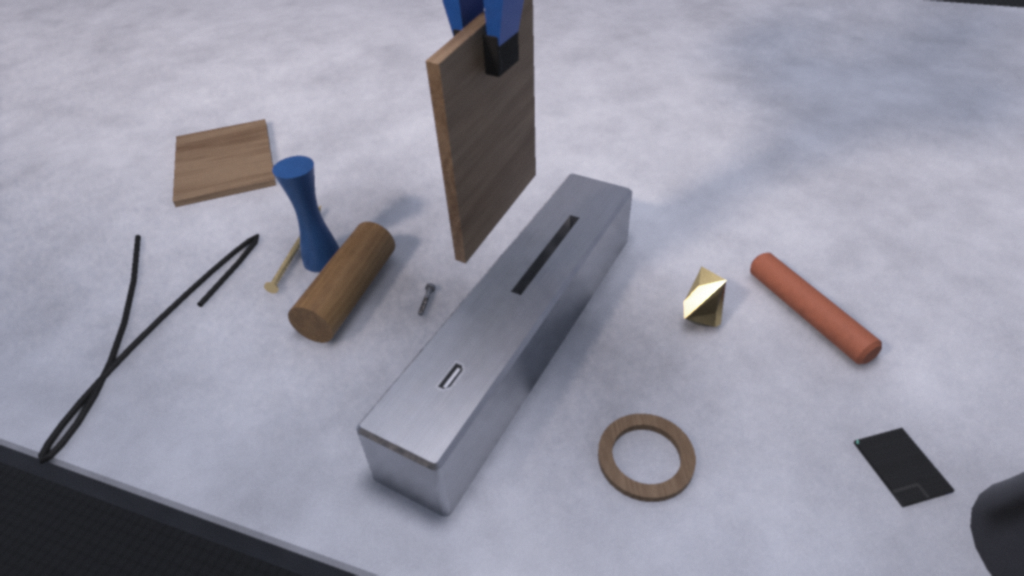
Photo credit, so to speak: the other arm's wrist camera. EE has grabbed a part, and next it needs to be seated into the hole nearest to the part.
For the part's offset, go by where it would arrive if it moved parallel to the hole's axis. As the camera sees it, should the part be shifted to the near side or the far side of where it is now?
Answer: the far side

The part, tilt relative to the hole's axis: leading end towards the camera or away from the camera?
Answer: Away

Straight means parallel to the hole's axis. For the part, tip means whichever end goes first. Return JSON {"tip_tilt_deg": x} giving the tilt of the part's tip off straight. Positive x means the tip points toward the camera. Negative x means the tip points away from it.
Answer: {"tip_tilt_deg": -4}

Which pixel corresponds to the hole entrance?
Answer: (547, 252)

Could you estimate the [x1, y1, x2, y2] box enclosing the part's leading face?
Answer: [455, 172, 536, 264]

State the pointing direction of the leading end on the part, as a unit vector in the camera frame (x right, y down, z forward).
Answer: [0.04, 0.67, 0.74]

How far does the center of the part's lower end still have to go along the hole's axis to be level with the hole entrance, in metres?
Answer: 0.0349 m

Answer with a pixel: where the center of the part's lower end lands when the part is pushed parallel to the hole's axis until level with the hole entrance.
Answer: (502, 271)
